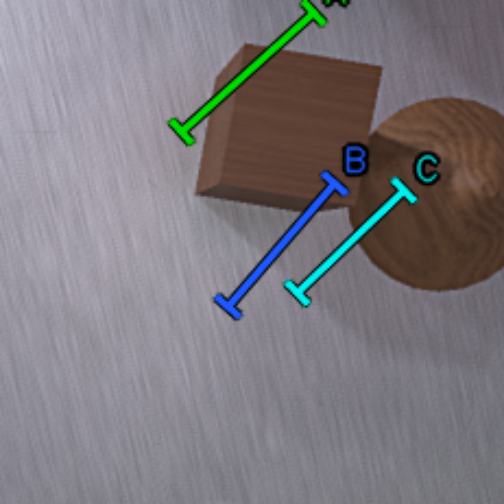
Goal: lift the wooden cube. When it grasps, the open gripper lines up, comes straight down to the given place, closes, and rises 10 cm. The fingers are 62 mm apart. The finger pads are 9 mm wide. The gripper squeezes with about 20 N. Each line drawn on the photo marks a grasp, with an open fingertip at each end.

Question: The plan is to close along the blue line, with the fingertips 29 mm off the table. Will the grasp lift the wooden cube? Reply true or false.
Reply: false
